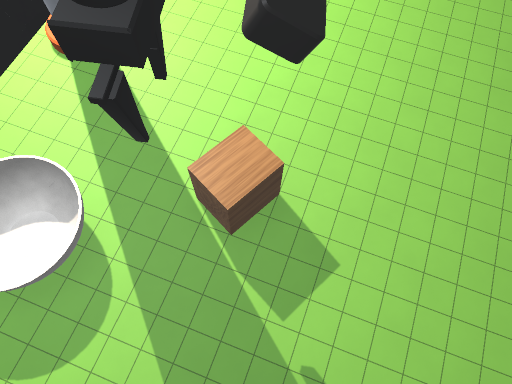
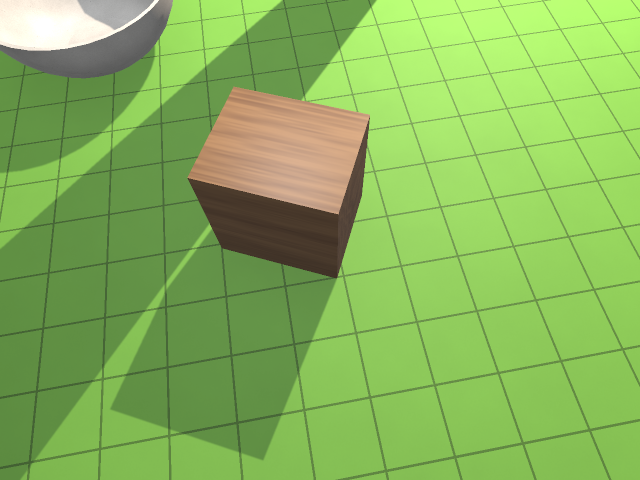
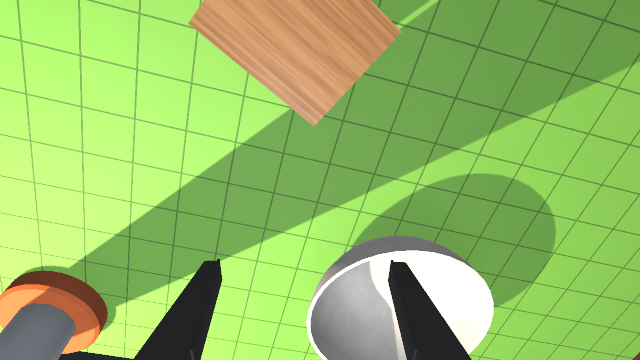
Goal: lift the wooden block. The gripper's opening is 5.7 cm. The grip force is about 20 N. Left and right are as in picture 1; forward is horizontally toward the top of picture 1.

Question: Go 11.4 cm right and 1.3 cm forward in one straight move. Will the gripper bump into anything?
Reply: No.
